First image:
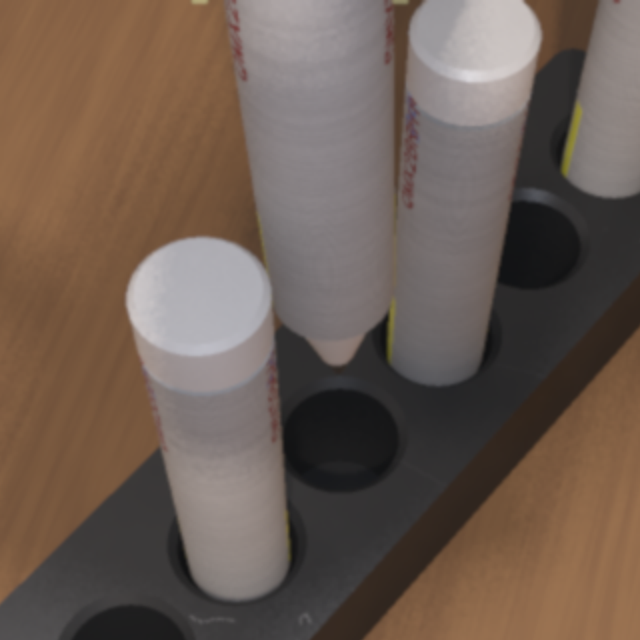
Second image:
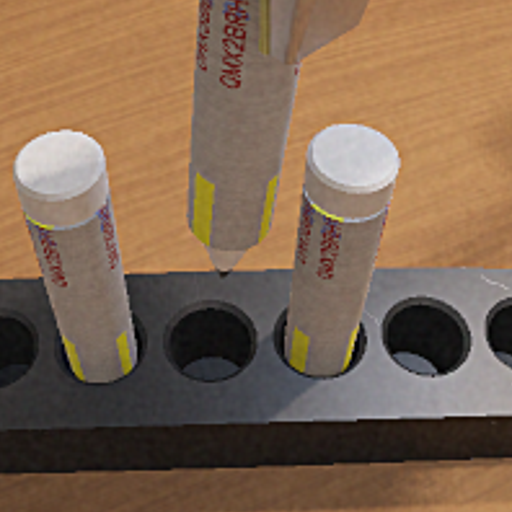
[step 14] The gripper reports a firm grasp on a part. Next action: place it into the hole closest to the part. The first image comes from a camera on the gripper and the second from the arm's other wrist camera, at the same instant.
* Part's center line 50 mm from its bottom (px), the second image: (239, 135)
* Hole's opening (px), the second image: (210, 340)
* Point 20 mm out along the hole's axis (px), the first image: (341, 374)
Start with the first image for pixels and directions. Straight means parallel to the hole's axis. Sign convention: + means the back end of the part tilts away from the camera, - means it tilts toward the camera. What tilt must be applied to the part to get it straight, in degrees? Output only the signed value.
+3
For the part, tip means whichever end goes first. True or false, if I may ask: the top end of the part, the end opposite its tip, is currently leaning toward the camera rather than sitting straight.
True
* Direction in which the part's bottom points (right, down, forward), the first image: [0.07, 0.36, 0.93]
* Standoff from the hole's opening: 27.8 mm
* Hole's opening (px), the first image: (340, 433)
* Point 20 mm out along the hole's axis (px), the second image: (209, 300)
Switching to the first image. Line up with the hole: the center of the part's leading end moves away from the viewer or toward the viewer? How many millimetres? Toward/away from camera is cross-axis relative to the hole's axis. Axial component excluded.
Away, 4.1 mm
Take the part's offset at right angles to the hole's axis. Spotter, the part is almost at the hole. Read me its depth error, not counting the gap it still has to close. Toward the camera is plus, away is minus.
+4.1 mm
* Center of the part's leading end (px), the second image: (222, 274)
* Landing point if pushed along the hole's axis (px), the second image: (222, 332)
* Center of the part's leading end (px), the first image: (338, 369)
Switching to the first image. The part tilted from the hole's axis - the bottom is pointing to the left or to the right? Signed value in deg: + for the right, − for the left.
3
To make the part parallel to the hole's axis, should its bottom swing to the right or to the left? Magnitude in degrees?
Left, 3°
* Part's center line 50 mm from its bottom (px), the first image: (322, 169)
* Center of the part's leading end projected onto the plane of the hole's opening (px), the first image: (337, 452)
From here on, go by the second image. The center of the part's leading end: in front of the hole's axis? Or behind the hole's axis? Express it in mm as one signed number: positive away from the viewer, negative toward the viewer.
2.3
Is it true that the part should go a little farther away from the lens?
No
